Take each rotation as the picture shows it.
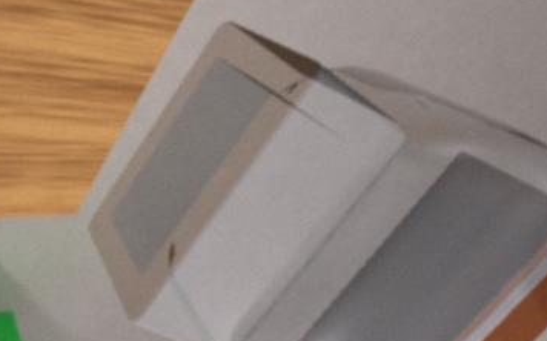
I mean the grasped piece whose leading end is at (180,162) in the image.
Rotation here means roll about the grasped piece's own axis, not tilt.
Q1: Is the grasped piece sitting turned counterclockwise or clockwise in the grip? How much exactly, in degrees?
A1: Counterclockwise, 18.8°
